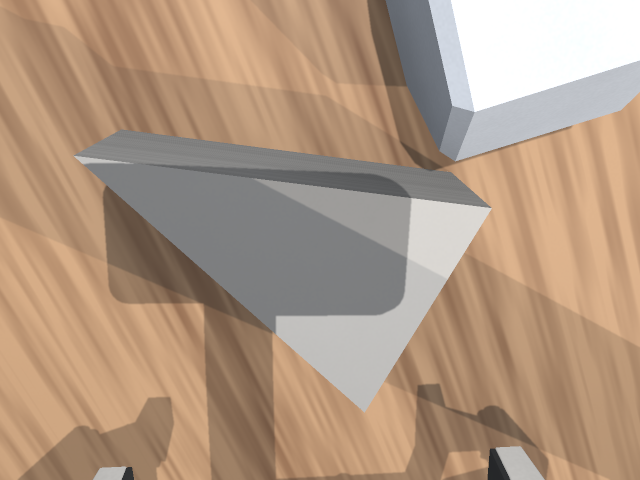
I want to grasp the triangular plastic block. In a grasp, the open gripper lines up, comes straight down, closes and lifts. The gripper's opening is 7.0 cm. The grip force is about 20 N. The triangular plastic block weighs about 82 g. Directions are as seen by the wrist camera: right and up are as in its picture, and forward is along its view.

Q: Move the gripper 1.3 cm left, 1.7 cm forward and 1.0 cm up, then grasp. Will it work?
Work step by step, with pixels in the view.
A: Open fingertips: (103, 408) and (412, 393)
Their height above the table: 4.5 cm
Way in: clear.
Between the pads: nothing. They close 0.9 cm short of it.
Answer: No.
